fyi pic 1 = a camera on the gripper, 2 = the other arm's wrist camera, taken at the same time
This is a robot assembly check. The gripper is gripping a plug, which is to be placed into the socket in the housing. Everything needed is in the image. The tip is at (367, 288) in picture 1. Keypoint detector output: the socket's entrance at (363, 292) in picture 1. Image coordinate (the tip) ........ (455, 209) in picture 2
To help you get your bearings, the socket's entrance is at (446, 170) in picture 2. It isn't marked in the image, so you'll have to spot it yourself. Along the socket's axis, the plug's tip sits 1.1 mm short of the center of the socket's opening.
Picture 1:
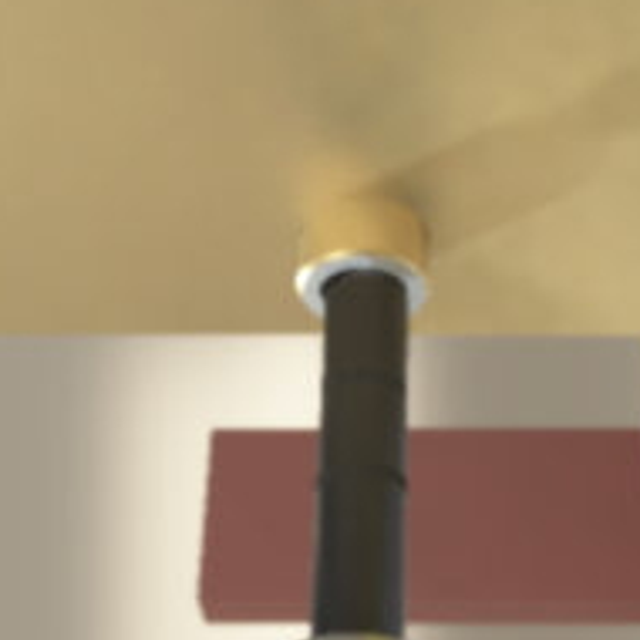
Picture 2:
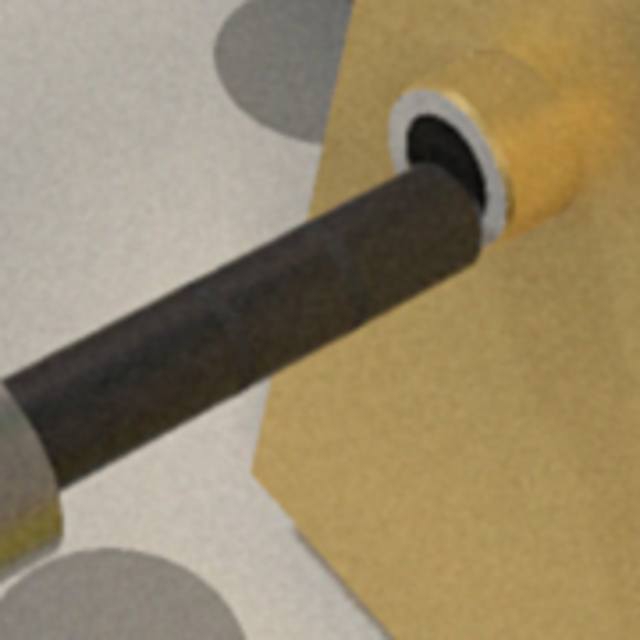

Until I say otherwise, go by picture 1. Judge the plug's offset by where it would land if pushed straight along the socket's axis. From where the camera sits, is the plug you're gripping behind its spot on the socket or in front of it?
In front
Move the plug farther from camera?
Yes
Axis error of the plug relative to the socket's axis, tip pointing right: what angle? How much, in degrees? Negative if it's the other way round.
0
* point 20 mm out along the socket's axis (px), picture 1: (356, 527)
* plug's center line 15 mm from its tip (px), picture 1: (361, 464)
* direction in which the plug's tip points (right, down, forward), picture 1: [0.00, -0.85, 0.52]
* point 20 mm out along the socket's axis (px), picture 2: (154, 322)
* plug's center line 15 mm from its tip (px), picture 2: (239, 324)
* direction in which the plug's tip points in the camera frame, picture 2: [0.78, -0.42, 0.47]
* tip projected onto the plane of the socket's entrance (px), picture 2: (471, 201)
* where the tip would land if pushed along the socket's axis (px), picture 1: (367, 275)
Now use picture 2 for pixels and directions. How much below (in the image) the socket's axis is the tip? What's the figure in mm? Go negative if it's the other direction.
+2.1
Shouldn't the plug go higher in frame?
Yes
